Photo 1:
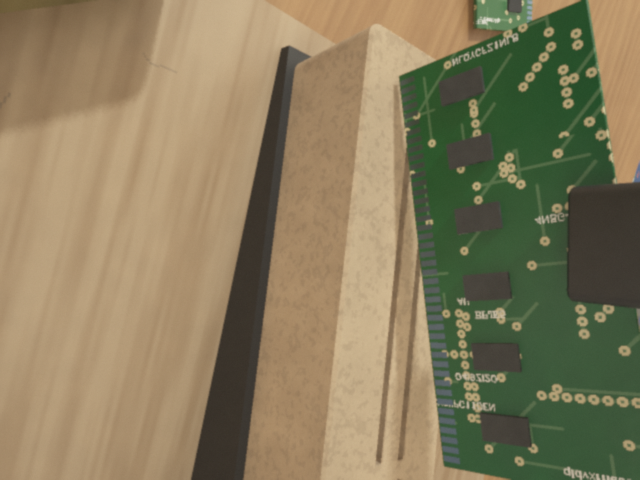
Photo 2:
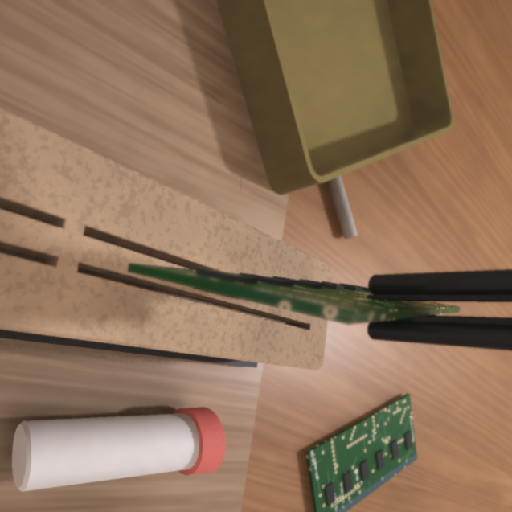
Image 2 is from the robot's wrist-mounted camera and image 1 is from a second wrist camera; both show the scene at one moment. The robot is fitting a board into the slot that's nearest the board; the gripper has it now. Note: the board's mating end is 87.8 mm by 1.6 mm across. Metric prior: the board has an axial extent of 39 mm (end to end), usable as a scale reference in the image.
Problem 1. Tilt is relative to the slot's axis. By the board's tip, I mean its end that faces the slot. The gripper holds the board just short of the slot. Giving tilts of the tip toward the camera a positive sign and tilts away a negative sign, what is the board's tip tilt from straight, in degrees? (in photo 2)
+6.3°

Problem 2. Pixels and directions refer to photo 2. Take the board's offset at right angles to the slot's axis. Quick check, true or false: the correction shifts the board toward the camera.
True

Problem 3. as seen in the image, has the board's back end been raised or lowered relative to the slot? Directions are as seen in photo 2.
it's been lowered.

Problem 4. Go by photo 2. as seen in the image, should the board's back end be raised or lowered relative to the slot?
it should be raised.

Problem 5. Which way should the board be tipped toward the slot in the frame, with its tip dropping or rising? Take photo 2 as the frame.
dropping

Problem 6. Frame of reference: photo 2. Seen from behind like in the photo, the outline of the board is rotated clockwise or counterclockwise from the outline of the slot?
counterclockwise

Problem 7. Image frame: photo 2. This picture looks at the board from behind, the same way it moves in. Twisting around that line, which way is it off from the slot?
Counterclockwise.

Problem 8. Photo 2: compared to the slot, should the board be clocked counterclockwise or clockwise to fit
clockwise
